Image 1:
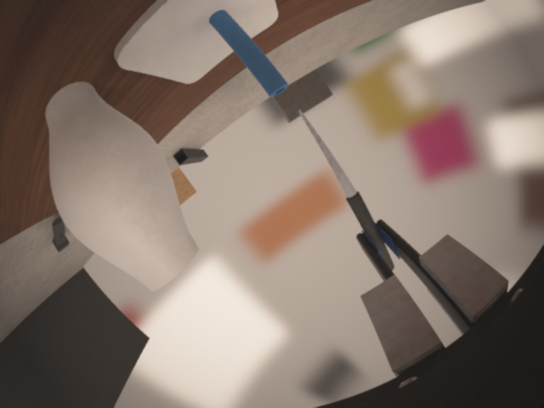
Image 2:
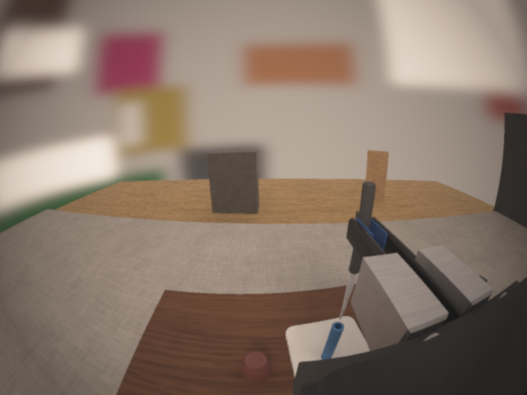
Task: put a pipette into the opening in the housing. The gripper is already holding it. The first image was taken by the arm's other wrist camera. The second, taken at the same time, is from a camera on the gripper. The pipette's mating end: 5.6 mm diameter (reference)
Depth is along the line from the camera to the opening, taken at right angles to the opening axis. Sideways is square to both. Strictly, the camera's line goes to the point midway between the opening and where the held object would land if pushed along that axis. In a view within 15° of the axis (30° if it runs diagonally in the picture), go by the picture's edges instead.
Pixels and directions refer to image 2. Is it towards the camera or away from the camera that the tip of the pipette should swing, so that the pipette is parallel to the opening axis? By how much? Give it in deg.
0°
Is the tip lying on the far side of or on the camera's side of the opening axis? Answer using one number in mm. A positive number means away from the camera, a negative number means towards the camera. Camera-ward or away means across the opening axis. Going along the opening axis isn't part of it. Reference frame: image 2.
-2.6
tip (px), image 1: (298, 109)
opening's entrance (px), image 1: (279, 91)
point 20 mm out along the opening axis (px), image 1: (305, 126)
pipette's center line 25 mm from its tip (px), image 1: (329, 156)
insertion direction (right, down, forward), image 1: [-0.57, -0.79, -0.21]
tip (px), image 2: (339, 319)
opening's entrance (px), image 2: (338, 326)
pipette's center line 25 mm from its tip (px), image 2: (347, 296)
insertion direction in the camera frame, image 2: [0.02, 0.96, 0.27]
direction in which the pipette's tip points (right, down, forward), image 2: [0.02, 0.96, 0.27]
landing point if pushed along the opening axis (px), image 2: (336, 328)
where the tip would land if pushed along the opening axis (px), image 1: (282, 88)
